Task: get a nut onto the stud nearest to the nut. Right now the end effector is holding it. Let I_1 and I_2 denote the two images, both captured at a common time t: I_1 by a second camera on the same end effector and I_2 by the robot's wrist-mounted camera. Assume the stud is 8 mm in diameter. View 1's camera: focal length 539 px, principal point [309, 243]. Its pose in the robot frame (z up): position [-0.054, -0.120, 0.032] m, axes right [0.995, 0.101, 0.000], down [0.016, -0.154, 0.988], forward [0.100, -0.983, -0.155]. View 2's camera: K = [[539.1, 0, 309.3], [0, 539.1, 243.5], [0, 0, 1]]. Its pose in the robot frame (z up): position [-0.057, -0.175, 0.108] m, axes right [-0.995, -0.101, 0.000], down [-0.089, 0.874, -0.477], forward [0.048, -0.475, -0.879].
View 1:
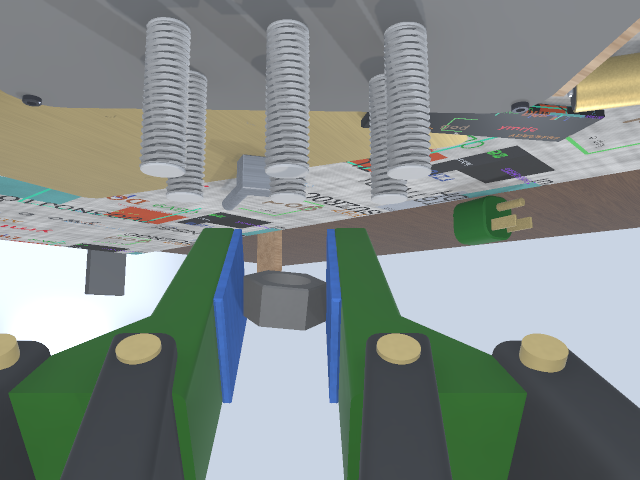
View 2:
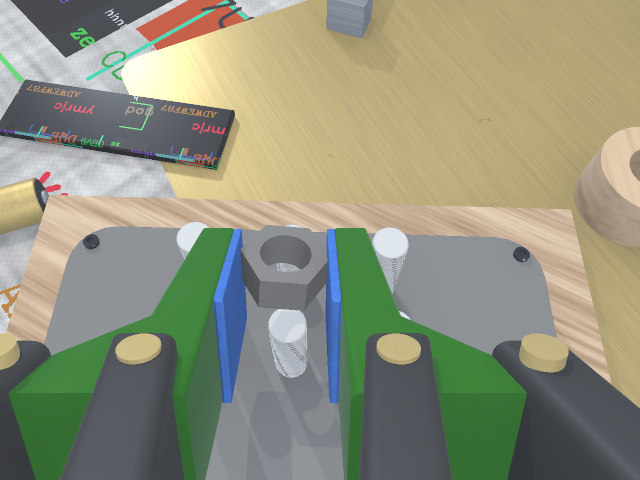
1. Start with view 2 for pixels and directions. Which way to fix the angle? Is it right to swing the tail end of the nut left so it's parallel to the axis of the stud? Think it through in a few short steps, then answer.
Leading end at [283, 280]
10 mm back along its center line: [287, 238]
If it were straight, that would be at [280, 254]
The difference has a component of 8.6 px right
At about 6.39 px/mm, that's 8.6 / 6.39 = 1.3 mm
Its tail end leans asin(1.3 / 10) = 7° that way, so its leading end points left
So: yes
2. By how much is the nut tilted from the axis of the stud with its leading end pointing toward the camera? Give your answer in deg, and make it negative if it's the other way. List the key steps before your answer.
Leading end at [283, 280]
10 mm back along its center line: [287, 238]
If it were straight, that would be at [280, 254]
The difference has a component of 15.8 px away from the camera
At about 5.62 px/mm, that's 15.8 / 5.62 = 2.8 mm
Its tail end leans asin(2.8 / 10) = 16° that way, so its leading end points toward the camera
So: +16
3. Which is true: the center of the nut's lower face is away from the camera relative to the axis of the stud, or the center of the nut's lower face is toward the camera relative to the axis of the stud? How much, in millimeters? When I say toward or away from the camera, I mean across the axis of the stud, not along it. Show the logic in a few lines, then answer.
View 2: leading end at [283, 280], stud at [287, 324]
View 1: leading end at [286, 279], stud at [286, 173]
Let g be the gap along the axis, d the offset away from view 2's camera, and s the offset to the right in view 2
s ≈ 0.1 mm
In view 2 it looks 7.4 mm out along the axis: 0.34 g + 0.94 d = 7.4
In view 1 it looks 18.0 mm out along the axis: 0.96 g + 0.28 d + 0.05 s = 18.0
Solving: g = 18.4 mm, d = 1.2 mm
So: away, 1.2 mm
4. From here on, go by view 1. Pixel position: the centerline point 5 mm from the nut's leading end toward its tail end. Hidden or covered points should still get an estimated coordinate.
[284, 307]
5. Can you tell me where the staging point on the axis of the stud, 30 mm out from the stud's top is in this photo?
[285, 348]
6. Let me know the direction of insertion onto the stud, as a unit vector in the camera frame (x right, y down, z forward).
[0.00, -0.99, 0.15]
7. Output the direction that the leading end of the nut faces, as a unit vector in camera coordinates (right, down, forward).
[0.10, -0.98, -0.14]
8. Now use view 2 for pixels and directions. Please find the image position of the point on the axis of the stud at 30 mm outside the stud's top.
[280, 255]
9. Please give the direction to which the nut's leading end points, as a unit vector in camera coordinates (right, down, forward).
[-0.10, 0.71, 0.69]
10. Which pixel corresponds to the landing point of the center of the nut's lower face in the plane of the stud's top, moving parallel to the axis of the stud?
[287, 319]
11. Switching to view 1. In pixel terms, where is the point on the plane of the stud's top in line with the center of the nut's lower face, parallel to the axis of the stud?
[287, 174]
